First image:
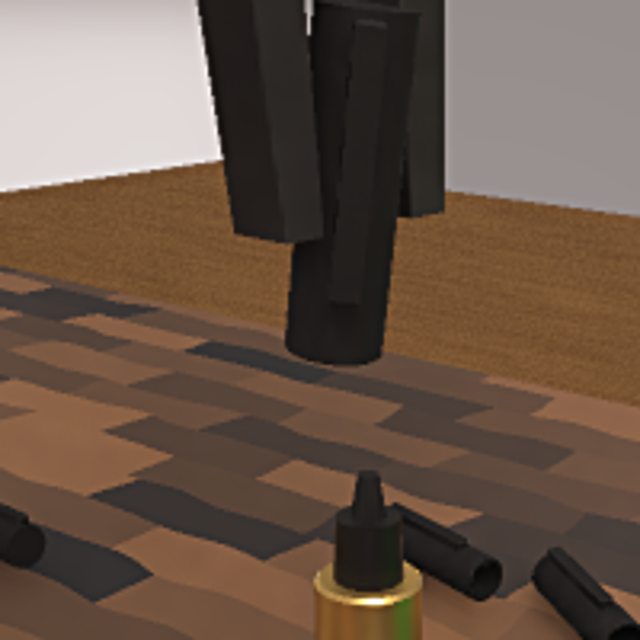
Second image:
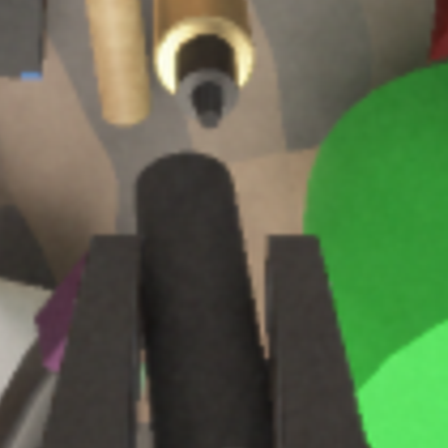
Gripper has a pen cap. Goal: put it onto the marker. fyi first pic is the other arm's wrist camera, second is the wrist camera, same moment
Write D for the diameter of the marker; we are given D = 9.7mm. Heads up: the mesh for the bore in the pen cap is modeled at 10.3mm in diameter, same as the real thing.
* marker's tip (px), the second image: [209, 120]
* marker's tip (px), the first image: [368, 473]
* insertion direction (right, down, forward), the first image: [-0.02, 0.93, 0.36]
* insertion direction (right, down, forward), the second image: [-0.04, -0.60, 0.80]
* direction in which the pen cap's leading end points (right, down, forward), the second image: [-0.10, -0.66, 0.74]
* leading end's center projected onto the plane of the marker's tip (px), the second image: [180, 109]
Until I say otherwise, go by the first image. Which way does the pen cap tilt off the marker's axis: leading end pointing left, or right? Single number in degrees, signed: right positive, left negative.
-6
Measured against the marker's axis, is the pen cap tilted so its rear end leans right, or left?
right
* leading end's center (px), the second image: [183, 187]
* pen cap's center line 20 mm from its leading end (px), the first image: [348, 192]
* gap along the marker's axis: 17.1 mm
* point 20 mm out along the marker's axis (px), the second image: [217, 214]
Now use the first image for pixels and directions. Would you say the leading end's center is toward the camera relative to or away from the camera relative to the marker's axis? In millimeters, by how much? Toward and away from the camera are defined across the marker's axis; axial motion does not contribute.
toward, 0.9 mm
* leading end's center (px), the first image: [333, 350]
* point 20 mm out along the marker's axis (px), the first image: [368, 326]
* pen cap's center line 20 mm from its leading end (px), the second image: [200, 313]
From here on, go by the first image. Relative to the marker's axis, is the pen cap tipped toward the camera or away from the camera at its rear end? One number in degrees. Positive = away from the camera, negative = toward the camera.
-2
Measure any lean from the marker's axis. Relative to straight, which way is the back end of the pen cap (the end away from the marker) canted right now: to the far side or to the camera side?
Camera side
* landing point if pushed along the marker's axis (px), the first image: [335, 476]
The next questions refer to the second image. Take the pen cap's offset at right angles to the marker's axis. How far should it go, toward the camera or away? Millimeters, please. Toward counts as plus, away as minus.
-2.2 mm
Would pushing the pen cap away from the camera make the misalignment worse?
No
